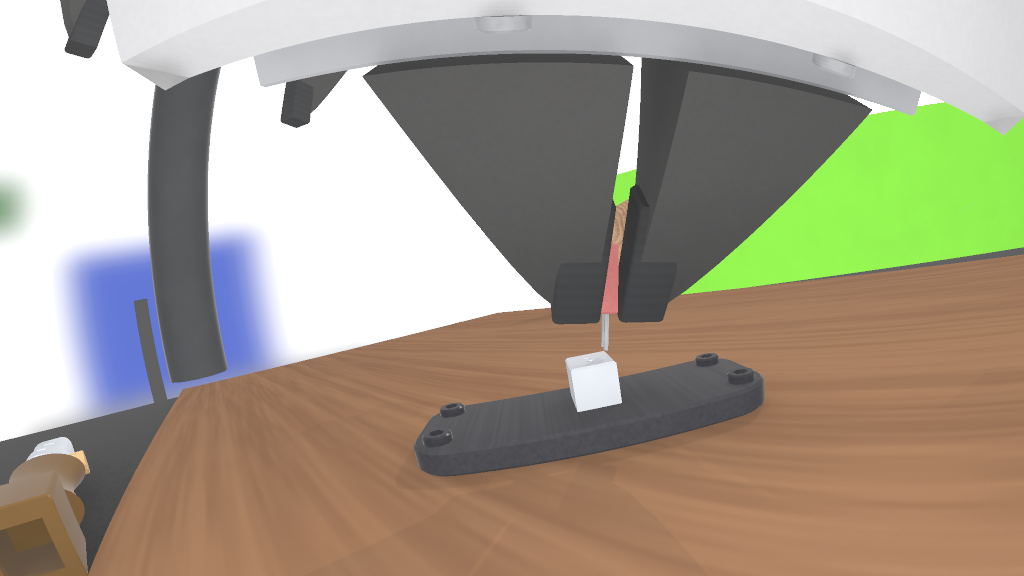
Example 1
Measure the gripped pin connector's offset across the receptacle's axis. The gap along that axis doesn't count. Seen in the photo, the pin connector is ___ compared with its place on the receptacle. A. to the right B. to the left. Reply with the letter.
A

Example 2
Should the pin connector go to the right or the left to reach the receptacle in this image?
The left

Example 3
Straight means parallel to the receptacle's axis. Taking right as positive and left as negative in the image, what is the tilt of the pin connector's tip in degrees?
-10°
